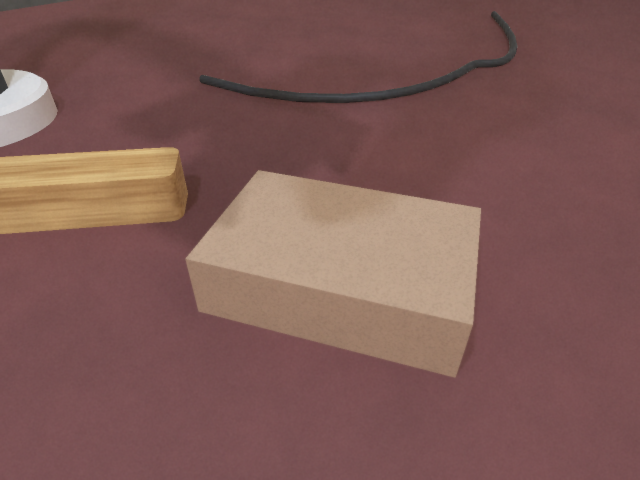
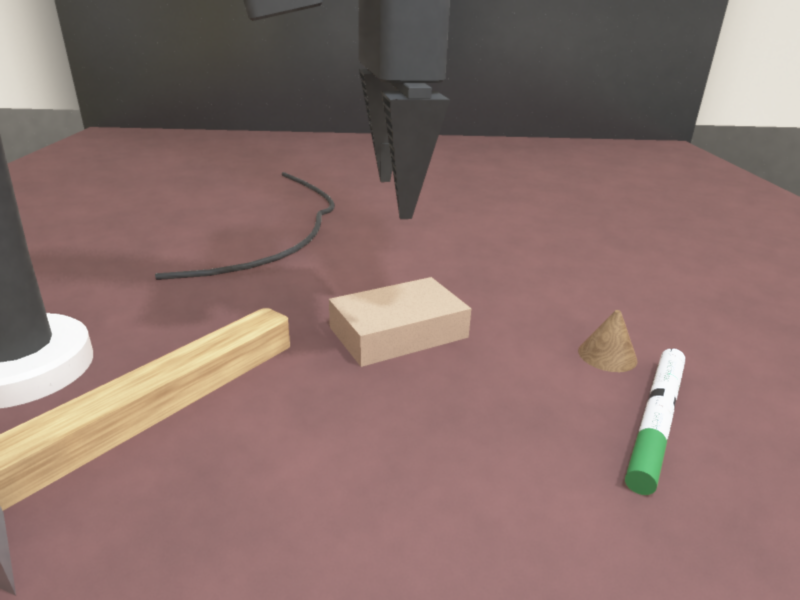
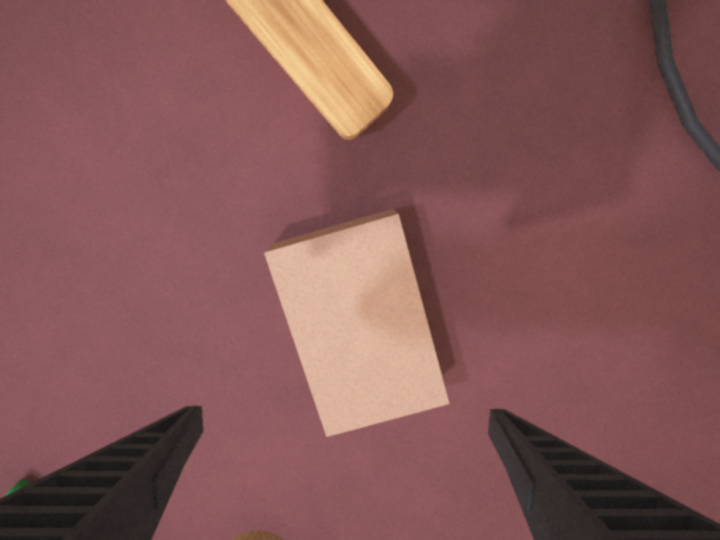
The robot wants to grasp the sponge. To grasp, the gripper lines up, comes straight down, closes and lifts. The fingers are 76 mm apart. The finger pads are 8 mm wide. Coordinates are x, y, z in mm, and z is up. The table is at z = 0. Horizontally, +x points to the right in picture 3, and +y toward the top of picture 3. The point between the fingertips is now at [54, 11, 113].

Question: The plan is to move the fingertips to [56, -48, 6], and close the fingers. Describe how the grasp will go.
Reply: It slips out as the fingers close.

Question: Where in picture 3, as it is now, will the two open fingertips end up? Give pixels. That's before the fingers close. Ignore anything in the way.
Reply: [280, 412] and [426, 413]

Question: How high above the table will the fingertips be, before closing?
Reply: 6 mm
